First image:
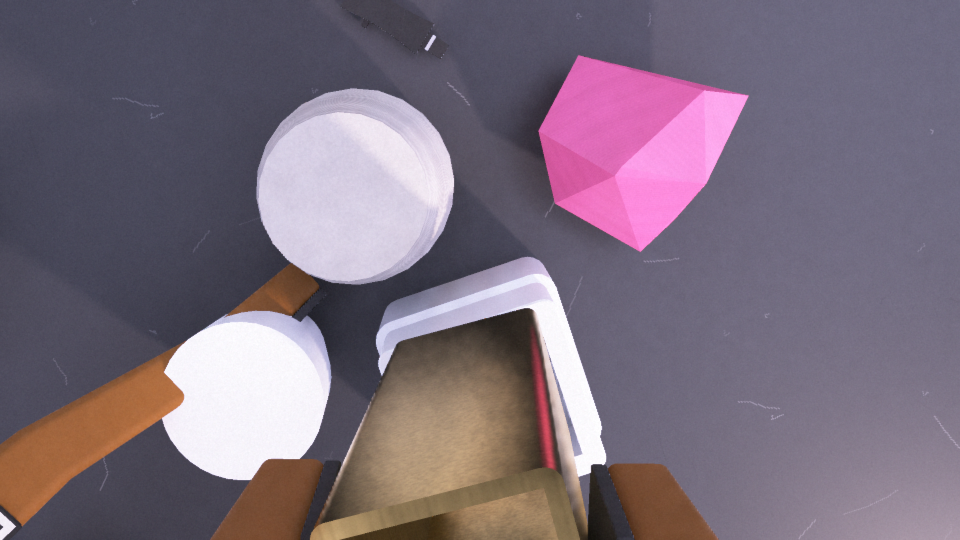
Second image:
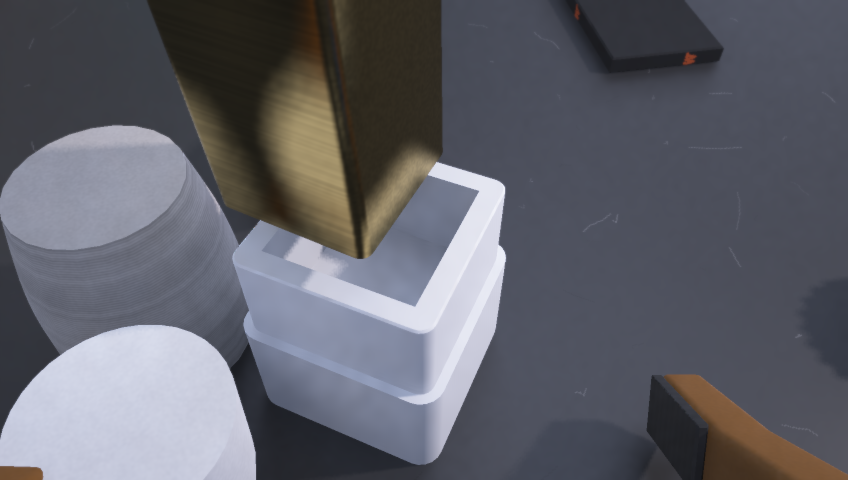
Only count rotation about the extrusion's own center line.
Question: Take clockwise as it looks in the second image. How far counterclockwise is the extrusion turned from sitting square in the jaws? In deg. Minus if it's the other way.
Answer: +17

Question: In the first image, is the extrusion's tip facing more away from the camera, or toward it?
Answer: Away

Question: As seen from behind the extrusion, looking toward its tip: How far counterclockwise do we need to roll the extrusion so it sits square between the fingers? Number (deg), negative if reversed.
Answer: -17

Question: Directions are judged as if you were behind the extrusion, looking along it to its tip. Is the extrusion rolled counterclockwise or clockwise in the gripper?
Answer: Counterclockwise

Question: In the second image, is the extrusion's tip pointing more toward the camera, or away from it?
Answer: Away
